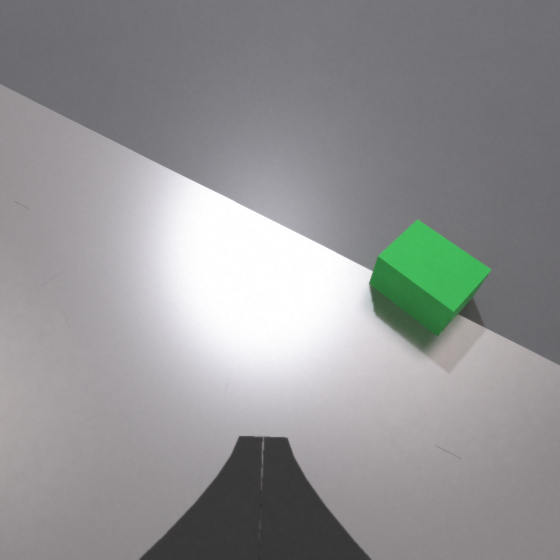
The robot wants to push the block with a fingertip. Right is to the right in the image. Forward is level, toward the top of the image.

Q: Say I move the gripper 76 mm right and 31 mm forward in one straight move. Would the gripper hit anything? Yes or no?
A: No
